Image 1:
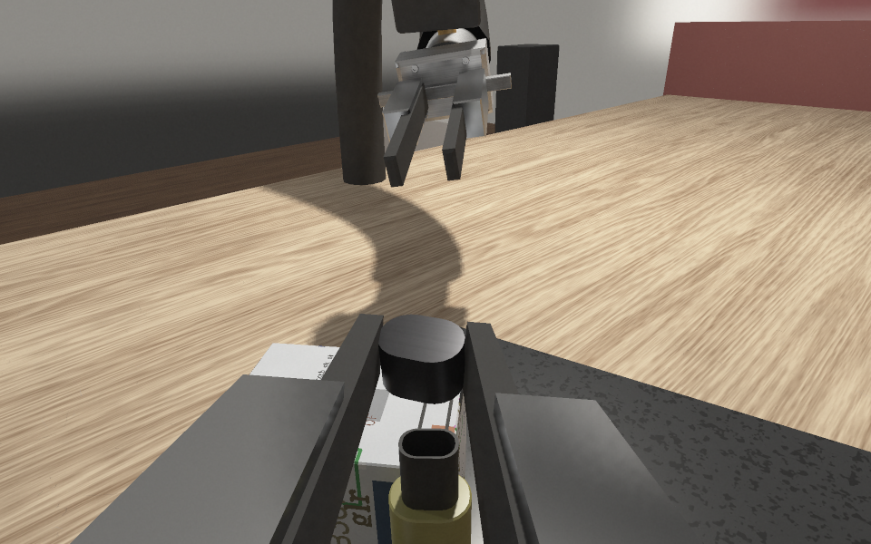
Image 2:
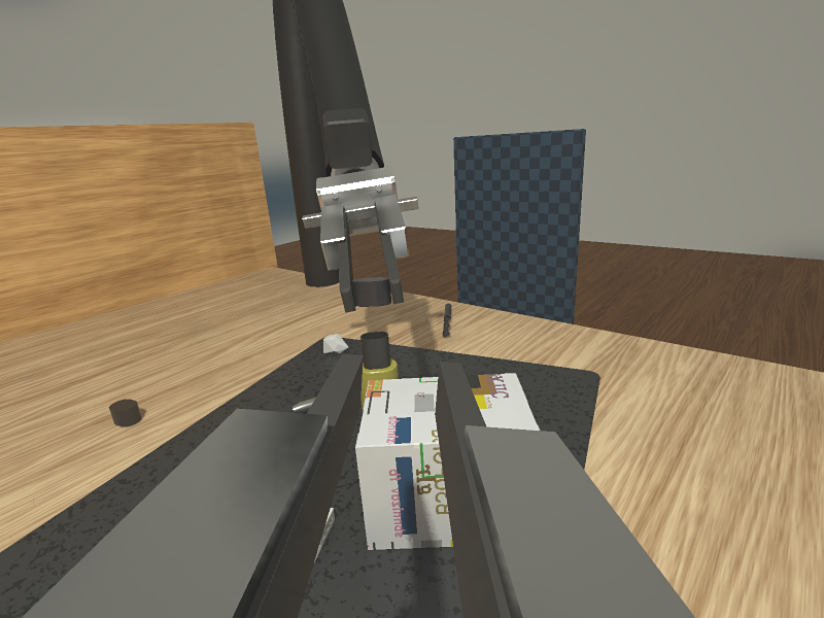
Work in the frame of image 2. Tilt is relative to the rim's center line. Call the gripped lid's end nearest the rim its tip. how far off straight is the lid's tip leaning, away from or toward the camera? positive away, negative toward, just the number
-8°
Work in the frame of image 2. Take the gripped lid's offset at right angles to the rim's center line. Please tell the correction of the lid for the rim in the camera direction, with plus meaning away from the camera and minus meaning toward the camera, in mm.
+2 mm
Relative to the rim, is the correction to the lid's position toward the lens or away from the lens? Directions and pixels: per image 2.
Away from the lens
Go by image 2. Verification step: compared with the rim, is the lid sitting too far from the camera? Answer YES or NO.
NO
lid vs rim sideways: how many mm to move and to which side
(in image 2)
1 mm, left
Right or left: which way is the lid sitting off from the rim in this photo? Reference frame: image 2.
right
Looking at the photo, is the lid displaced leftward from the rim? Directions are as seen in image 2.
No
